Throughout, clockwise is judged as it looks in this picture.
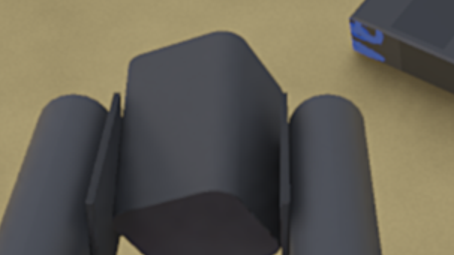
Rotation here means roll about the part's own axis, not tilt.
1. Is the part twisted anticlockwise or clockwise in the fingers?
Anticlockwise
